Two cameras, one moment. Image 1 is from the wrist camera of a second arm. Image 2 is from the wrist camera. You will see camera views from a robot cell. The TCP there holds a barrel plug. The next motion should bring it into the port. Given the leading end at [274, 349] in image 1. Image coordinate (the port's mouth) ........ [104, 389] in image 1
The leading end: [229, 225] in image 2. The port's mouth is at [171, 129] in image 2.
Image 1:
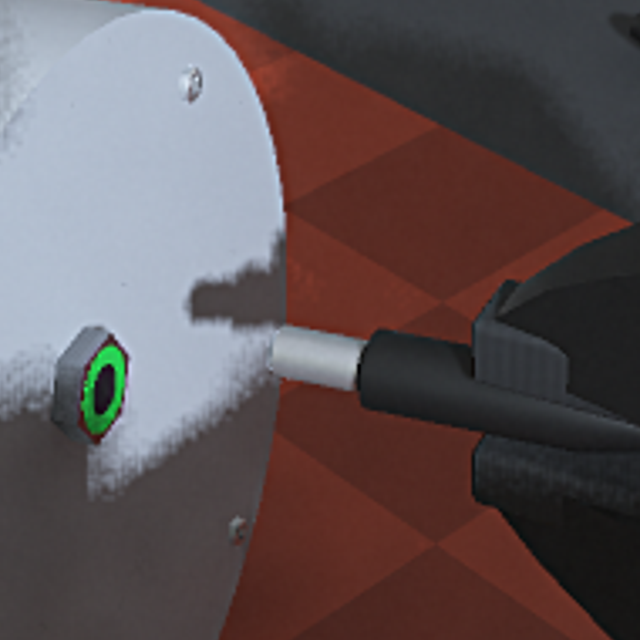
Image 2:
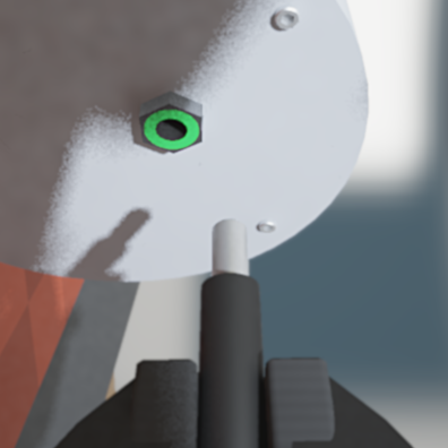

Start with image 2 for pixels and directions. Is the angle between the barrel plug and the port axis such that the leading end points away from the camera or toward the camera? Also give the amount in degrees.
0.0°
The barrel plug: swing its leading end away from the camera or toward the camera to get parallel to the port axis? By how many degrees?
0.0°
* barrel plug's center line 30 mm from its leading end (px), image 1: [550, 403]
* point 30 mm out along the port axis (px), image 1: [355, 442]
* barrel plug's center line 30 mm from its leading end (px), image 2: [231, 429]
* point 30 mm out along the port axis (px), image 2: [159, 273]
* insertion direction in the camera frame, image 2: [0.00, -0.71, 0.70]
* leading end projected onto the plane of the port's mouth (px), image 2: [228, 130]
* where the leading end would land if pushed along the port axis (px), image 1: [93, 313]
